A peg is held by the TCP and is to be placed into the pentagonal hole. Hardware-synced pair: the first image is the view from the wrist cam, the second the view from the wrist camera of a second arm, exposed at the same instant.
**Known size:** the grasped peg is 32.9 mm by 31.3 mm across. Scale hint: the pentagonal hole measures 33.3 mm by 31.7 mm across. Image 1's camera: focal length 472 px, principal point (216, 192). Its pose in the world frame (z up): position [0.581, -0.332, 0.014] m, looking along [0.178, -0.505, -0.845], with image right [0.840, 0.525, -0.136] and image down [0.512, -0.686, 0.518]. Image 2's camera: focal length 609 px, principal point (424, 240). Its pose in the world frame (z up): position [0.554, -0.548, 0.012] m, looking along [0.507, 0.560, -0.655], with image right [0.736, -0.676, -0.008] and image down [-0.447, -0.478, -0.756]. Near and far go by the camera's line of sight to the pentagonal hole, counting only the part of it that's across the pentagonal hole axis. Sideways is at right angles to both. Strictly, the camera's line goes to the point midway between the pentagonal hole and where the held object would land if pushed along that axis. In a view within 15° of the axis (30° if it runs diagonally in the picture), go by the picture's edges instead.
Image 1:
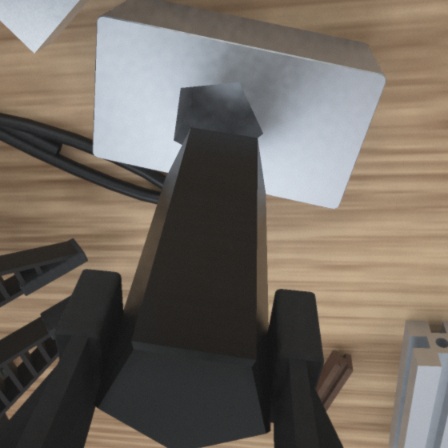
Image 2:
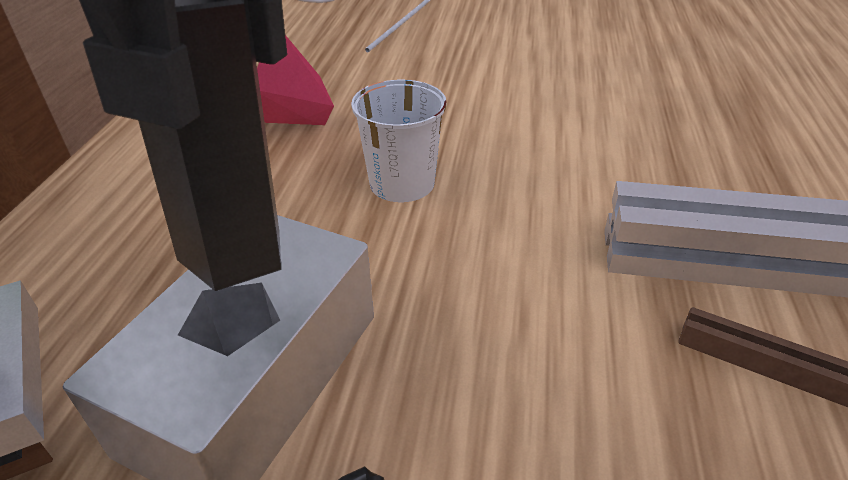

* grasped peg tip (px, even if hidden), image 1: (218, 170)
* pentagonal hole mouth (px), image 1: (215, 123)
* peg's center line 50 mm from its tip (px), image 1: (202, 281)
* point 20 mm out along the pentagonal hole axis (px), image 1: (207, 147)
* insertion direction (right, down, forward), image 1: [0.14, -0.52, 0.84]
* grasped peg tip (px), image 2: (235, 255)
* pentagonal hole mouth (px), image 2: (230, 315)
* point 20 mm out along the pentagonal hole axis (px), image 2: (216, 273)
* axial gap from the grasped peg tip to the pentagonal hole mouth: 25 mm
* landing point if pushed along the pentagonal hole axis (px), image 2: (250, 309)
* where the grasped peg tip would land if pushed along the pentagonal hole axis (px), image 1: (227, 137)
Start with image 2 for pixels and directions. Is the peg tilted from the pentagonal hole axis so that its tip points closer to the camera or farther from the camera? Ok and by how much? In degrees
closer, 1.5 degrees
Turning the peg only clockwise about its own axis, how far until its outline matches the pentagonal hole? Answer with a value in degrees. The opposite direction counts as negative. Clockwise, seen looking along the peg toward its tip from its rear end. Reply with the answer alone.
-16.2
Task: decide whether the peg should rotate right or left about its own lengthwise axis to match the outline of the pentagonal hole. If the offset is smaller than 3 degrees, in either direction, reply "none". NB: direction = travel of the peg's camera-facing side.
right
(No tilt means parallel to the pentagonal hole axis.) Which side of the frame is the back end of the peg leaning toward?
Right
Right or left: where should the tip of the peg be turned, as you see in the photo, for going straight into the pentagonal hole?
right
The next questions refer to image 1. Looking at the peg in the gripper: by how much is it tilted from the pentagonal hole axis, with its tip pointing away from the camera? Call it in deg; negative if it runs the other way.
-0.8
